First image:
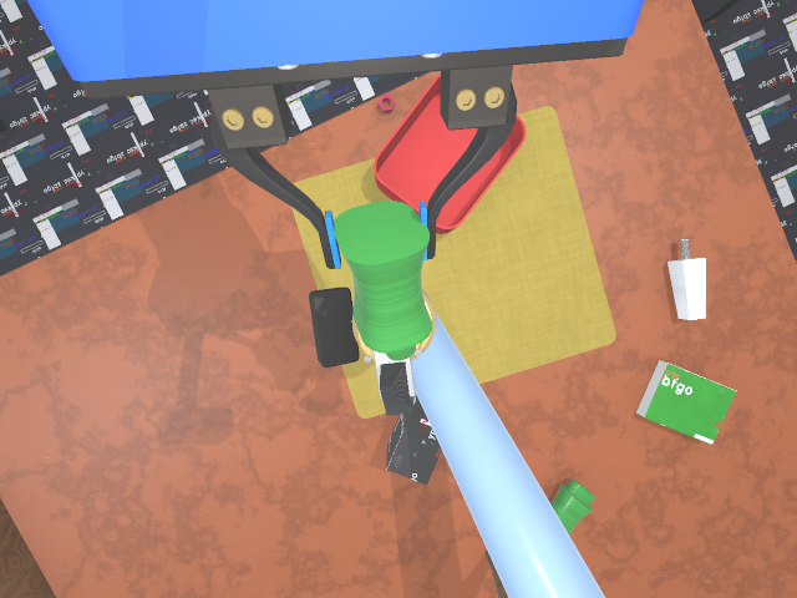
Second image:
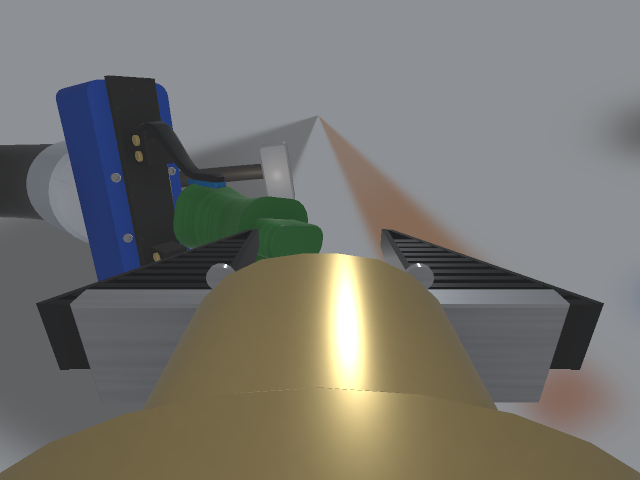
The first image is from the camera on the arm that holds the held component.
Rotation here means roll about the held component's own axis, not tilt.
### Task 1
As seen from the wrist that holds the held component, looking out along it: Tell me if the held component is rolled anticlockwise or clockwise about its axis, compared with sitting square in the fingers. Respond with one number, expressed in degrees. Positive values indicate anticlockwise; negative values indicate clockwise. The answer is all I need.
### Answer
14

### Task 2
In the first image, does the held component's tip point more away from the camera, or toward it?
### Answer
Away
